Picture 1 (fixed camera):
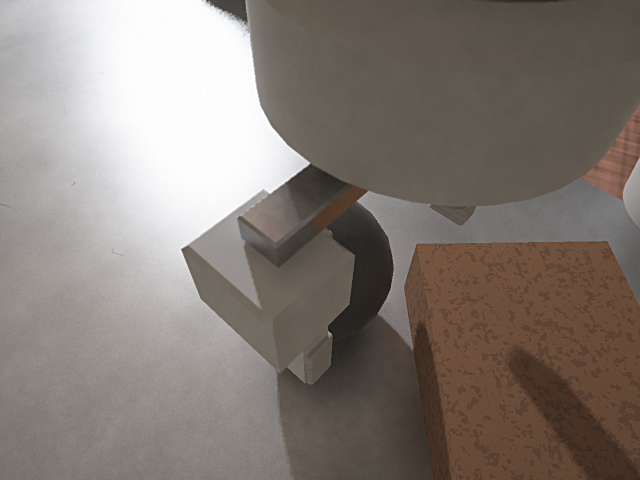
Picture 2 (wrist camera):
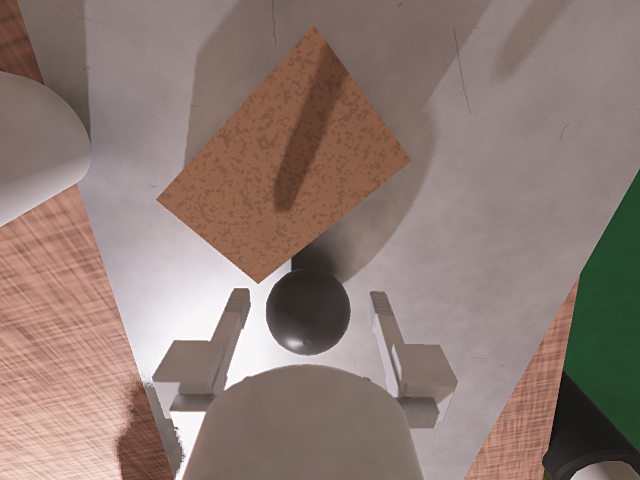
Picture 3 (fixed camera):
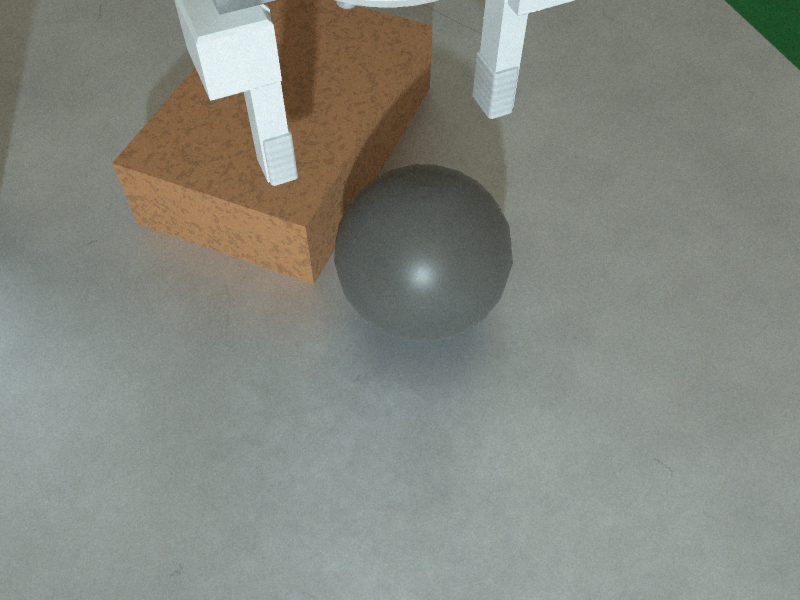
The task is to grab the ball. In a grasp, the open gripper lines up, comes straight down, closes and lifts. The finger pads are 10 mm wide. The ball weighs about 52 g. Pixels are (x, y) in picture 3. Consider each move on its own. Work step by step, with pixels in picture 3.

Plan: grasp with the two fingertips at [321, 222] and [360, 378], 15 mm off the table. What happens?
Way in: a finger hits the sponge at [330, 188].
Answer: A finger hits the sponge on the way in.

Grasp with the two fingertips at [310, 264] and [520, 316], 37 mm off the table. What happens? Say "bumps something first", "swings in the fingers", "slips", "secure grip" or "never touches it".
Way in: clear.
The fingers overlap it by 12 mm from their tips.
They meet a corner or a slope.
That's too steep for friction to hold.
Answer: slips
